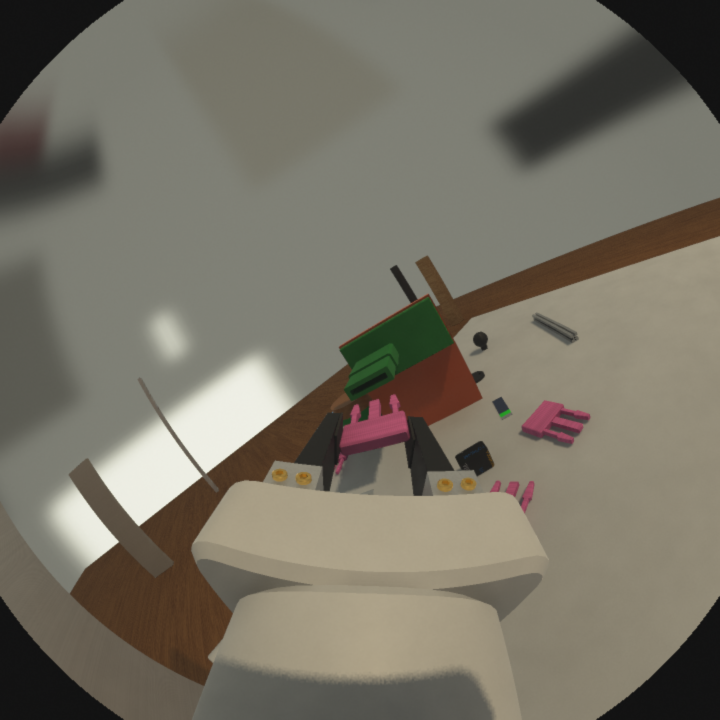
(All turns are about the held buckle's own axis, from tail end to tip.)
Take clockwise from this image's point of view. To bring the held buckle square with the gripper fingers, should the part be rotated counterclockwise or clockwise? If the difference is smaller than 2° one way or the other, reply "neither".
Clockwise
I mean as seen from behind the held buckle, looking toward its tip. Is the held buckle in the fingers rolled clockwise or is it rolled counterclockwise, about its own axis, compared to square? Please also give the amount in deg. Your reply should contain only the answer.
Counterclockwise, 19.7°
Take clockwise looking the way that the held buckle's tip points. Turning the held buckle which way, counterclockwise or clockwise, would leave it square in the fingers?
Clockwise
